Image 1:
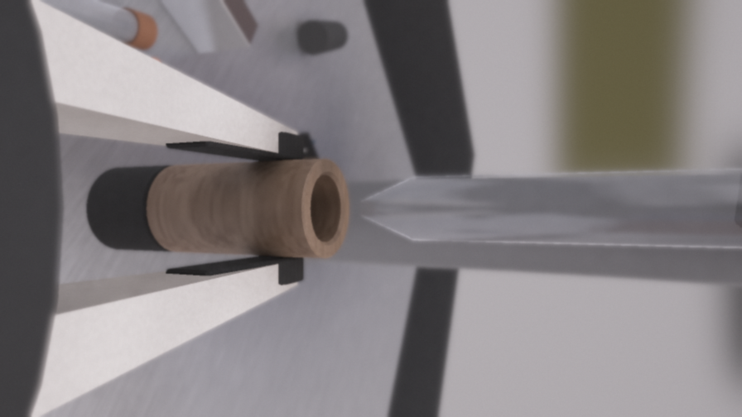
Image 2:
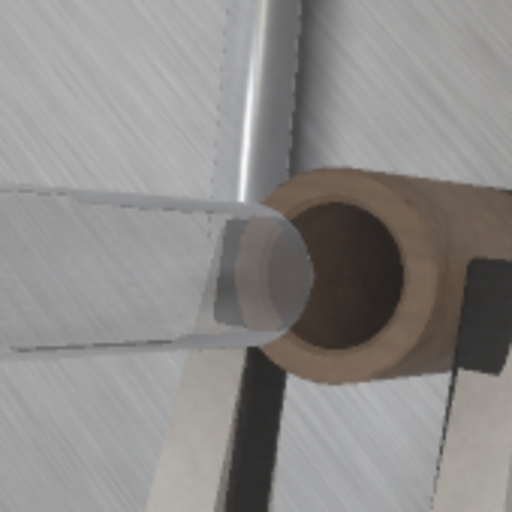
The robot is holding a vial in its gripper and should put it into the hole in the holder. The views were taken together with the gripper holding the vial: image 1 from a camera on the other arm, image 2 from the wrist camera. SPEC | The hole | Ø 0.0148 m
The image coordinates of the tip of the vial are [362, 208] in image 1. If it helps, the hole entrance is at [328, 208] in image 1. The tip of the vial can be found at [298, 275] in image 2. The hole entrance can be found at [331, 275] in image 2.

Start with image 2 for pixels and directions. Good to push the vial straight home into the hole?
Yes. It's lined up and straight, so guide it straight in.

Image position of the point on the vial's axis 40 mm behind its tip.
[88, 273]

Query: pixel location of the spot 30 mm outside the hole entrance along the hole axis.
[194, 274]

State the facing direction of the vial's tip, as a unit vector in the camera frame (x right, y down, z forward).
[0.47, 0.03, 0.88]

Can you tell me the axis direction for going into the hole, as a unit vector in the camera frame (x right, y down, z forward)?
[0.47, 0.03, 0.88]

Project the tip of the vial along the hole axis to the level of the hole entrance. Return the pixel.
[331, 275]

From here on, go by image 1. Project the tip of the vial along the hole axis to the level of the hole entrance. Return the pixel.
[328, 208]
